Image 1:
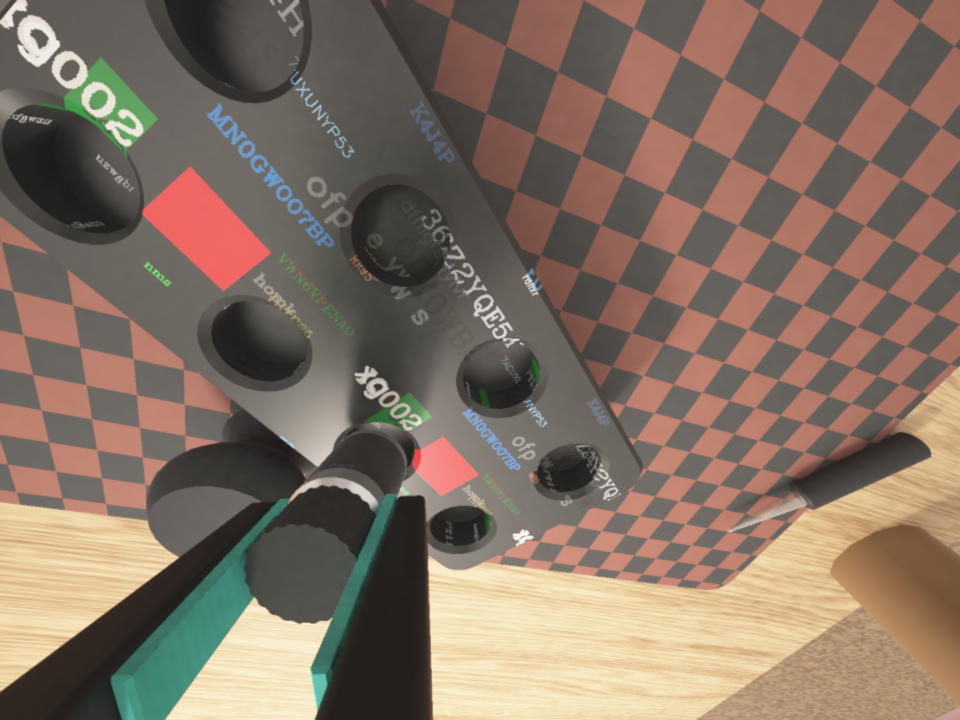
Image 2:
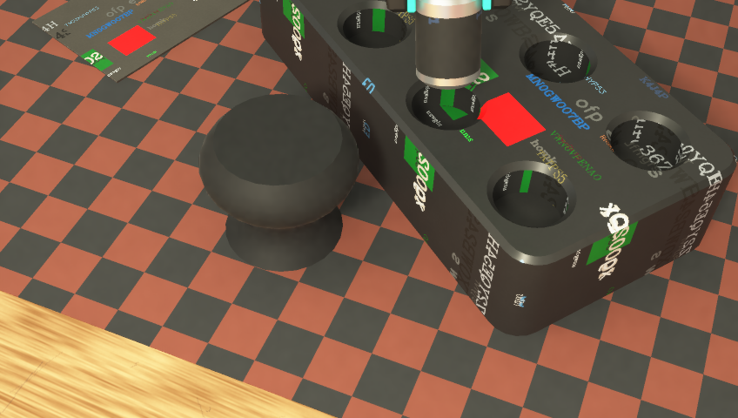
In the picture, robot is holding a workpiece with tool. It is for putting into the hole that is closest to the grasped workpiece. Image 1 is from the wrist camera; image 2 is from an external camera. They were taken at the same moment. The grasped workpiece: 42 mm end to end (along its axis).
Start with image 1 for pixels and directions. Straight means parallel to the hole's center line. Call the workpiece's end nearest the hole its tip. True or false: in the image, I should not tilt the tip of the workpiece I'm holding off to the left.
False
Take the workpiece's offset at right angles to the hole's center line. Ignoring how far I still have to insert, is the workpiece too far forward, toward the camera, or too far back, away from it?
It's too far forward.
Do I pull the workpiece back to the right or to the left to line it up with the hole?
right
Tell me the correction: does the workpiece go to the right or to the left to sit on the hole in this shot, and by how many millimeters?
To the right, 1 millimeter
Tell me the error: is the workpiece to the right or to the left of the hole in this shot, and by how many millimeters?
To the left, 1 millimeter
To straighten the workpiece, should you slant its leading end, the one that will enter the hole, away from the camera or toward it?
toward
